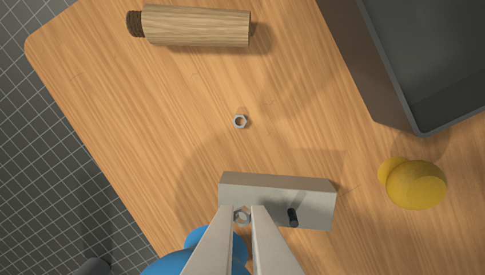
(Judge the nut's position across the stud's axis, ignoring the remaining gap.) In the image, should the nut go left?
No

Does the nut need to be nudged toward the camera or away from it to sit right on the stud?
Away from it

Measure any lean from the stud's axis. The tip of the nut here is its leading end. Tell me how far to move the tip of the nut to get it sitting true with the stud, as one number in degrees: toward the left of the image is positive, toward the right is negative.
14°

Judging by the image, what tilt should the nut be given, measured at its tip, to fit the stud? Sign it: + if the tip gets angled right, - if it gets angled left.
-14°

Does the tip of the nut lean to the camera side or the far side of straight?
It leans to the far side, by 12°.

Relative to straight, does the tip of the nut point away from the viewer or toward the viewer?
away

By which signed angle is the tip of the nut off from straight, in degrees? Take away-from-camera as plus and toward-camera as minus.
+12°
